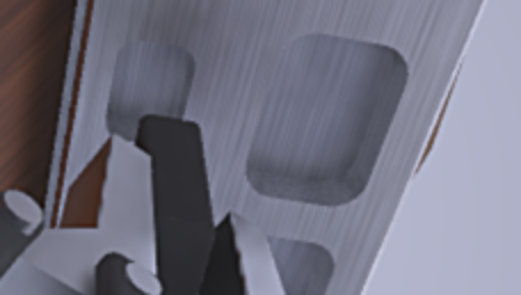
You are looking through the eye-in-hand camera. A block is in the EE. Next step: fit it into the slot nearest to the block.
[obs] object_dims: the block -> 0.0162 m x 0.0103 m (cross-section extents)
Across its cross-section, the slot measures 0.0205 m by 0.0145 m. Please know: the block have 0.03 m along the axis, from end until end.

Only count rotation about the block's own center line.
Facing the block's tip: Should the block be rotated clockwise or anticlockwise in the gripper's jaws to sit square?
Anticlockwise
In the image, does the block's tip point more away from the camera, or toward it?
Away
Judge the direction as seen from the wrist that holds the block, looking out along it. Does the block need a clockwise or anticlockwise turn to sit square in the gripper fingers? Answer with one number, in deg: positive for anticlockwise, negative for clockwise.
-26
